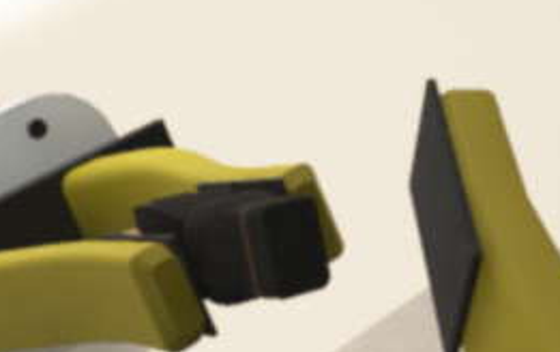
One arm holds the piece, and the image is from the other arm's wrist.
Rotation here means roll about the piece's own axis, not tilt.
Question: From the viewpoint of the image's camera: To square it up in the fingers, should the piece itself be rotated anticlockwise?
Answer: Yes
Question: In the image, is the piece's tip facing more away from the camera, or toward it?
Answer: Toward
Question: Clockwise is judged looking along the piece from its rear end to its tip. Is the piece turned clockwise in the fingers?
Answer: No
